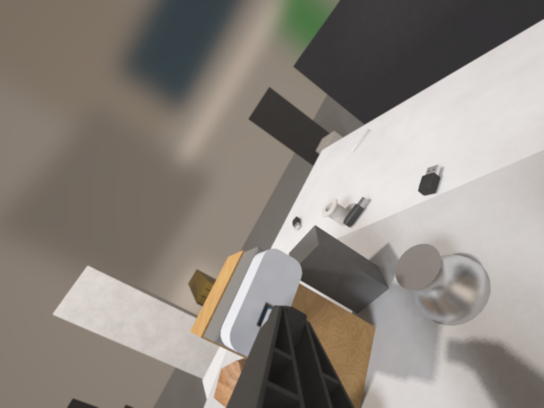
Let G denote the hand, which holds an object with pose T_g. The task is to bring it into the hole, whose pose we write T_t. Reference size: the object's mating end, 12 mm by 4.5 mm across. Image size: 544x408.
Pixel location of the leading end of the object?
(267, 321)

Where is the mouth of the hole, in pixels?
(265, 315)

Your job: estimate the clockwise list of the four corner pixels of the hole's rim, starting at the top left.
(266, 302), (273, 306), (264, 328), (257, 325)

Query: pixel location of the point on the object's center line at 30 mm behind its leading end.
(292, 325)

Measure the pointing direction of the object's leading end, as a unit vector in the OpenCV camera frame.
[-0.39, 0.32, 0.87]

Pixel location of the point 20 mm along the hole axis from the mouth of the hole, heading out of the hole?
(282, 317)

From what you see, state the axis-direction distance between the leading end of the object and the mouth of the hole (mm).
6.0 mm

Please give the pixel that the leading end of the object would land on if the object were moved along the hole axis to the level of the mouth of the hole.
(262, 320)

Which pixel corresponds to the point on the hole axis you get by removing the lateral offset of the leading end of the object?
(270, 316)
